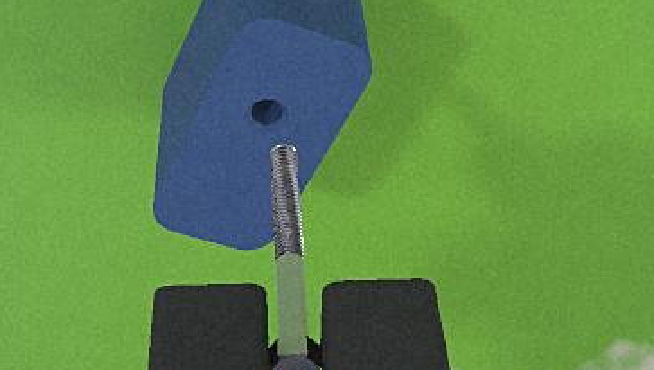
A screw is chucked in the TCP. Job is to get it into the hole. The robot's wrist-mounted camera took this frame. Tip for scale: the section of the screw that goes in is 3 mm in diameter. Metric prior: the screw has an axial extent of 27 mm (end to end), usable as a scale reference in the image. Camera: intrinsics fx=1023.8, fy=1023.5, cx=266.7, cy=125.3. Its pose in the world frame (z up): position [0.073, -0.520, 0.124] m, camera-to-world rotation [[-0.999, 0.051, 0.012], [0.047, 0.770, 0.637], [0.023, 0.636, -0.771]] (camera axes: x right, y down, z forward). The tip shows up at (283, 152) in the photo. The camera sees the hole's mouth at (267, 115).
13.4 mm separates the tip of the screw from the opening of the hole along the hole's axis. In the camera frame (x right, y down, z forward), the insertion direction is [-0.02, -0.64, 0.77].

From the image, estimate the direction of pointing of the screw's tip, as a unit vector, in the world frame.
[0.00, -0.13, -0.99]
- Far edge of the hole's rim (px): (267, 128)

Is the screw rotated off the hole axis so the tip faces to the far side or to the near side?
Near side

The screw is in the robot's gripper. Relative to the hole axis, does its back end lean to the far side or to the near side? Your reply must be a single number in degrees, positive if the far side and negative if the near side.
7.5
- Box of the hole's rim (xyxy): [250, 102, 283, 128]
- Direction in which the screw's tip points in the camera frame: [-0.03, -0.73, 0.68]
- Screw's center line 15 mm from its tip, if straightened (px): (289, 253)

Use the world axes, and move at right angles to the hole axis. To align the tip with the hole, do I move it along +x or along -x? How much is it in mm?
1.8 mm +x
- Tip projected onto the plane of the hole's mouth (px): (279, 79)
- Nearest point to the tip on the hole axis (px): (269, 190)

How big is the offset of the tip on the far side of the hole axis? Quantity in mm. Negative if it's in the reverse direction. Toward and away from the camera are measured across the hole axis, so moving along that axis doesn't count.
-5.5

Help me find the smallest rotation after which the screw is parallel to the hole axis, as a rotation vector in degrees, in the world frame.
[8, 0, 0]
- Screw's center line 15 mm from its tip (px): (289, 265)
